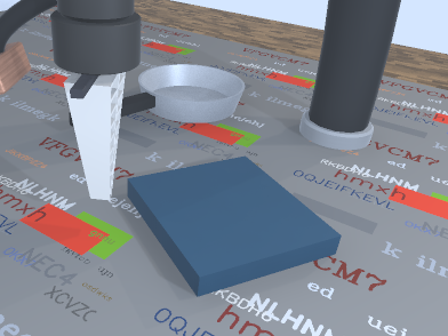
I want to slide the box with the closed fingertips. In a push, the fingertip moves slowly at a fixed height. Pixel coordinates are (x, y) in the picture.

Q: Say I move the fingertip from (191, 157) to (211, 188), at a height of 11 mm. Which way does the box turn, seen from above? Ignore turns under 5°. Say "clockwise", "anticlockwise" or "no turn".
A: no turn
